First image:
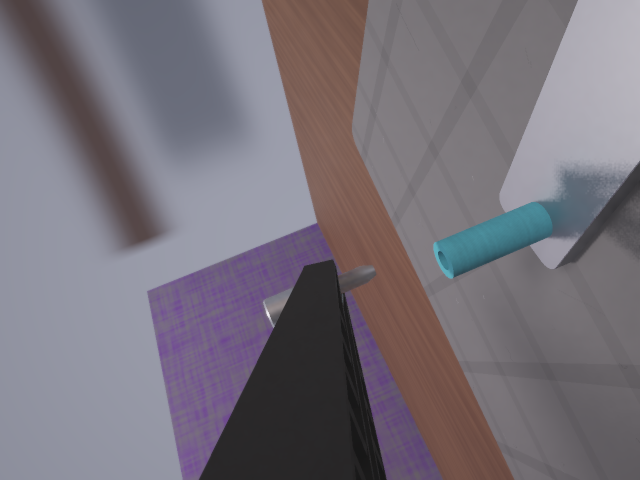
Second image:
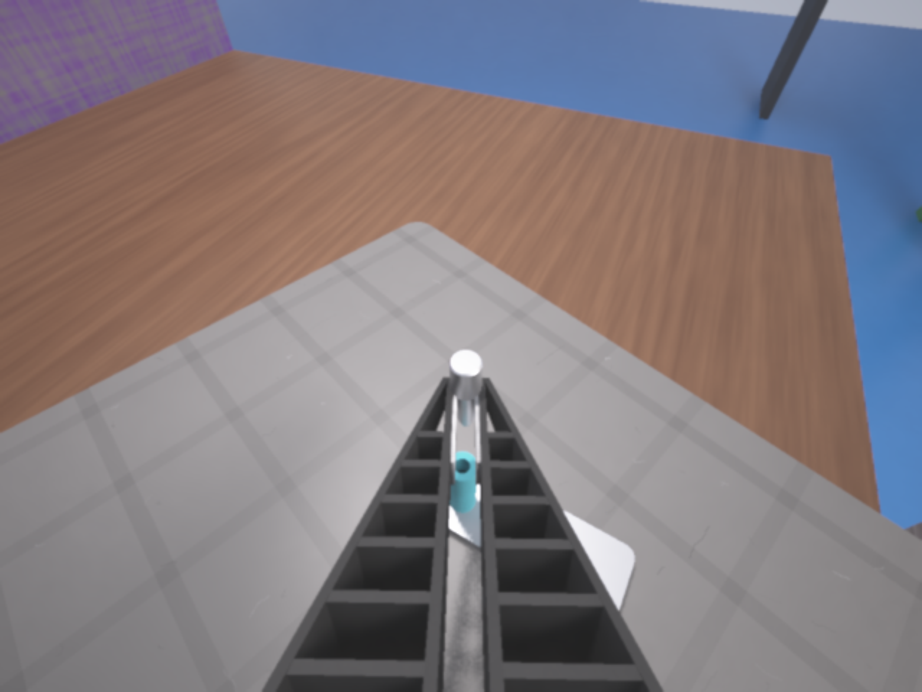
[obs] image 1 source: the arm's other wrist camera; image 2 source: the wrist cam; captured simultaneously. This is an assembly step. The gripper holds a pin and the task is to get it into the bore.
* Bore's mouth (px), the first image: (443, 260)
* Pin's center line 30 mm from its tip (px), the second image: (465, 363)
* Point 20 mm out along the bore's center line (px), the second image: (462, 436)
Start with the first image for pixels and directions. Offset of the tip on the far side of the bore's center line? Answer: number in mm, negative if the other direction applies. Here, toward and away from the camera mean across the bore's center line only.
+4.2
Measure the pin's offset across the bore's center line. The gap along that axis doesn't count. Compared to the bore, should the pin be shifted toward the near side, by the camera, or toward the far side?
Toward the near side, 4.2 mm.
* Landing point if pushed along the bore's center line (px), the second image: (465, 449)
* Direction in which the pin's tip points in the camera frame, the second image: [0.01, 0.64, 0.77]
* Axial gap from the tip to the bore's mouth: 17.4 mm
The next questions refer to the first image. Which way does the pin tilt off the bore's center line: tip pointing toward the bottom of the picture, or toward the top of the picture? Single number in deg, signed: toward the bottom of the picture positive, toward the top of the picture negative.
-1
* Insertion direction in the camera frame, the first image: [0.92, -0.37, 0.09]
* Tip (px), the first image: (374, 270)
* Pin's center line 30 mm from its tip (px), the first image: (271, 314)
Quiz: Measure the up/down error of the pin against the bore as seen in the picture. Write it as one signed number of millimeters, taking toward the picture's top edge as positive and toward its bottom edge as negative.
+4.8 mm
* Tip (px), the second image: (466, 422)
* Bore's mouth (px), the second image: (462, 465)
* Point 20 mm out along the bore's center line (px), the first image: (374, 289)
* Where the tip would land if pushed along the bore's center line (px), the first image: (431, 246)
